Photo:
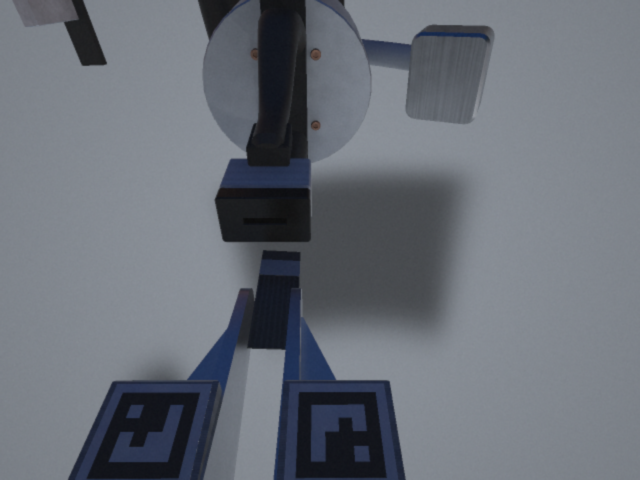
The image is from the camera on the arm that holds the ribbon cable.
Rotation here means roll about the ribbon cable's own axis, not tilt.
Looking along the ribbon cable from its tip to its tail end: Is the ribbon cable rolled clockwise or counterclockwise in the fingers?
Counterclockwise
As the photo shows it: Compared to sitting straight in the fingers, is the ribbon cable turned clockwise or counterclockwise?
Clockwise
